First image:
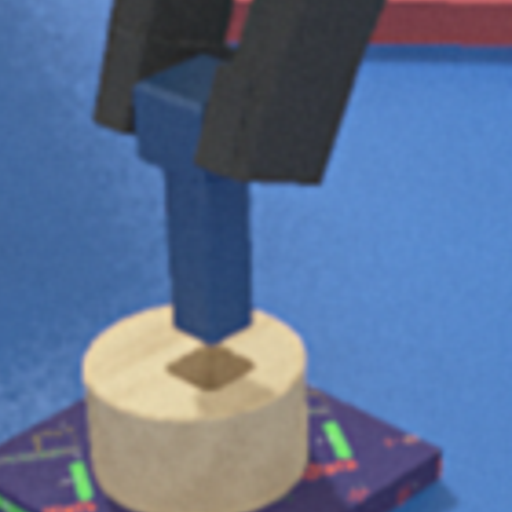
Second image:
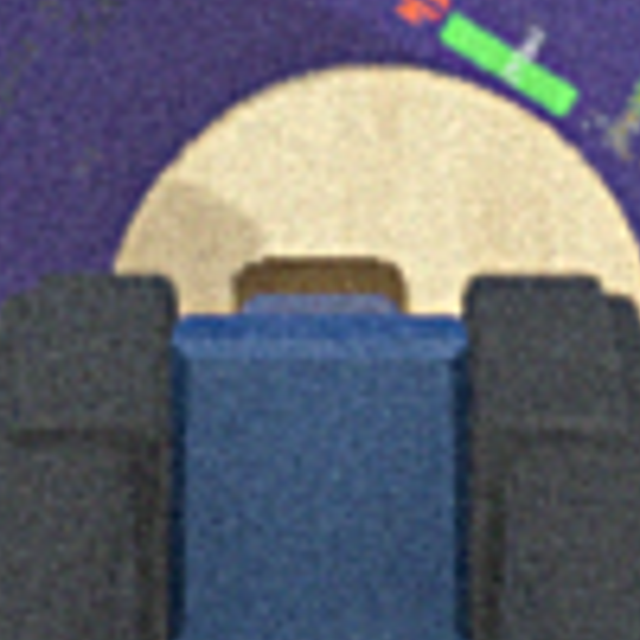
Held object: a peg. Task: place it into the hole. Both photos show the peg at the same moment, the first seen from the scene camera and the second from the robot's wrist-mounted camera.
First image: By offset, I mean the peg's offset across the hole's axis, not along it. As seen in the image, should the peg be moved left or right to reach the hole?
Left
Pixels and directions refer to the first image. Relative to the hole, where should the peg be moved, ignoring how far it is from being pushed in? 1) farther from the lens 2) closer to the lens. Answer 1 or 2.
2
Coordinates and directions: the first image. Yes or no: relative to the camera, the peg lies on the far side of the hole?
Yes
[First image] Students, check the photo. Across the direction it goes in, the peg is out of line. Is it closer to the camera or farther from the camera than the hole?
Farther
